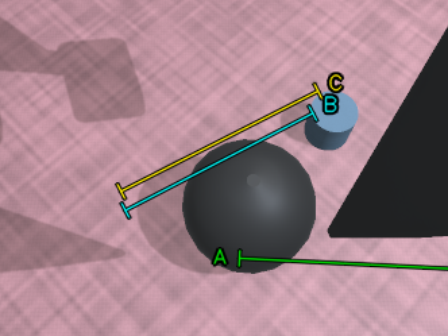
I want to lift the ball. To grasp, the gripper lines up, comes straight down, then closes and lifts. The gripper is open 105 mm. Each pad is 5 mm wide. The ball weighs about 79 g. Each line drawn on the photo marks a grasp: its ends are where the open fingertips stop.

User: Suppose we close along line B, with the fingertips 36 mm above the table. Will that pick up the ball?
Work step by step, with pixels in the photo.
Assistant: Open fingertips: (125, 210) and (312, 113)
Way in: clear.
The fingers overlap it by 17 mm from their tips.
They meet a corner or a slope.
That's too steep for friction to hold.
Answer: No.
